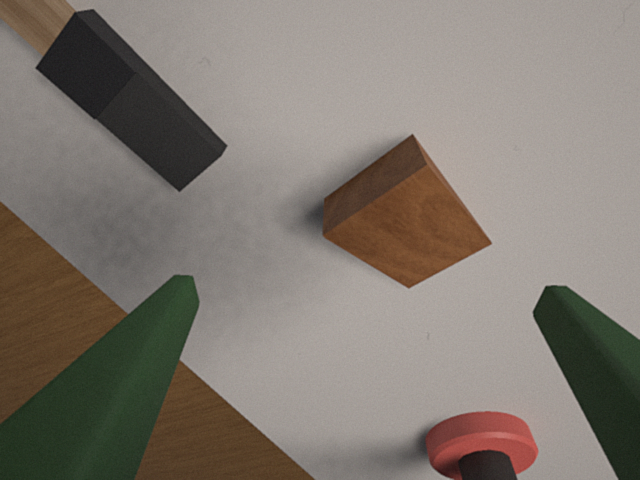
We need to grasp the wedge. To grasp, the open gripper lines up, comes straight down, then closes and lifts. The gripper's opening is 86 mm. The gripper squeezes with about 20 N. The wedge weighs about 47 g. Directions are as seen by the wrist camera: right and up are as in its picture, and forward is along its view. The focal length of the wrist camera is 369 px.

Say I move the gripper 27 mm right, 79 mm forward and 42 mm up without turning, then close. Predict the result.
It slips out as the fingers close.

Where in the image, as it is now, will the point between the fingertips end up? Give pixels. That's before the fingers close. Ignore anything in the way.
(401, 180)
